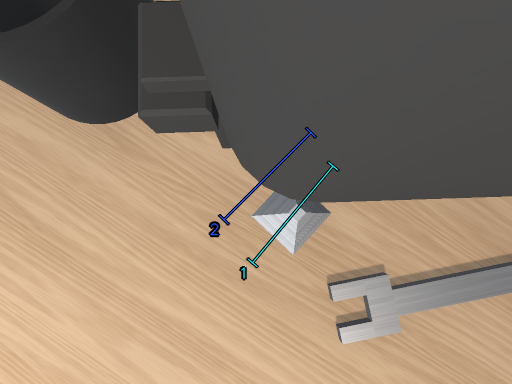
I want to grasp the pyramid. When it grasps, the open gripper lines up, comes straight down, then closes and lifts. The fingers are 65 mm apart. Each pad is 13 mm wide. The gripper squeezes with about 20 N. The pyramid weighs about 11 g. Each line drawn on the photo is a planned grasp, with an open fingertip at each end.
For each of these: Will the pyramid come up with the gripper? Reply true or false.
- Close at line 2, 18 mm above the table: false
